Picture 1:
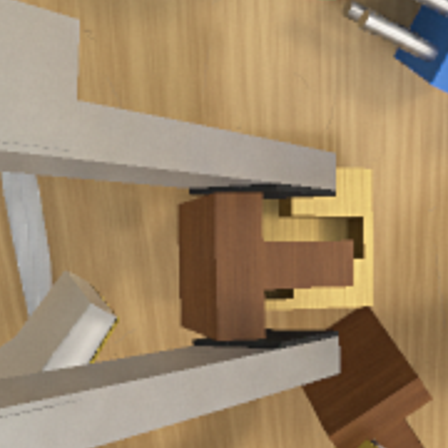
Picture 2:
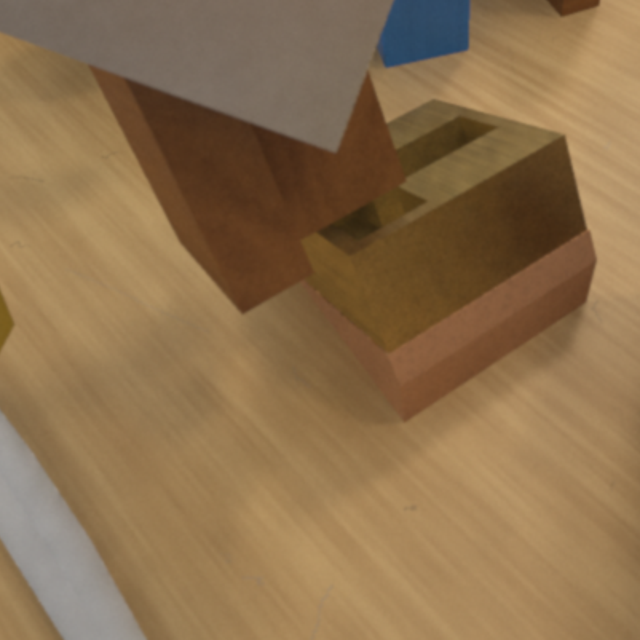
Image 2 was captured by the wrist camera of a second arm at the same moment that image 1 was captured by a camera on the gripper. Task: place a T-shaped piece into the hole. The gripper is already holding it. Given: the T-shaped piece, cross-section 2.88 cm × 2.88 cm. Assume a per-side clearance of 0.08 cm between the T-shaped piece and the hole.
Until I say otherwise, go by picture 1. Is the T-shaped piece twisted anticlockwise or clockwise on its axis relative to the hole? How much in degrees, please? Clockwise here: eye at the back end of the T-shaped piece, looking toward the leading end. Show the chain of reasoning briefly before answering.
Across its leading end, its midline runs from (236,204) to (239,324)
Matched to the hole, that would run from (237,204) to (238,324)
So it's rolled about 0°
So: 0°

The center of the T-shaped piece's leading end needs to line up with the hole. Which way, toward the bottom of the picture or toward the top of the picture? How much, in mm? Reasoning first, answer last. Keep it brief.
Leading end at (237,264), hole at (307,237)
Gap along the axis ≈ 2.0 mm
Pushed straight in, it lands at (235,264)
Its miss has a component of 24.2 px toward the bottom of the picture
Scale that way ≈ 4.08 px/mm
Offset = 24.2 / 4.08 = 5.9 mm
So: Up, 5.9 mm

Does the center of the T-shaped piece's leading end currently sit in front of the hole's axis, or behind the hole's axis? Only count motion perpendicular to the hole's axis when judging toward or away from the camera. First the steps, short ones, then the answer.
Picture 1: leading end at (237,264), hole at (307,237)
Picture 2: leading end at (302,222), hole at (398,164)
Let g be the gap along the axis, d the offset away from picture 1's camera, and s the offset downward in picture 1
s ≈ 5.9 mm
In picture 1 it looks -17.4 mm out along the axis: 0.32 g + 0.95 d - 0.04 s = -17.4
In picture 2 it looks -3.1 mm out along the axis: 0.92 g + 0.15 d - 0.35 s = -3.1
Solving: g = 1.9 mm, d = -18.7 mm
So: In front
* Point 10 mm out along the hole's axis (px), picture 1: (321,236)
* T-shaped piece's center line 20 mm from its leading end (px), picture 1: (259,264)
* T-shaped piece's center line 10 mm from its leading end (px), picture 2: (274,157)
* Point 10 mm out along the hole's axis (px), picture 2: (377,103)
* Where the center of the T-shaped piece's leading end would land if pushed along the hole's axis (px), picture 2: (307,234)

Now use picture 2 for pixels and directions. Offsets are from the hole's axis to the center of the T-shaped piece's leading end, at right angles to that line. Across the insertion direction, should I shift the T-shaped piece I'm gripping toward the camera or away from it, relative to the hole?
I should shift it away from the camera.

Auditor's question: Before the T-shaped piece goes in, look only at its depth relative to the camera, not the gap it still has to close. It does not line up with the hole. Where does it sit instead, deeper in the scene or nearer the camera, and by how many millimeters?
Nearer the camera, 11.8 mm

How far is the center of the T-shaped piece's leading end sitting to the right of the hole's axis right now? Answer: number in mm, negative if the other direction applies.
-15.7

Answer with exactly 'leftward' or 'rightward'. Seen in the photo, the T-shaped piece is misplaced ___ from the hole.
leftward
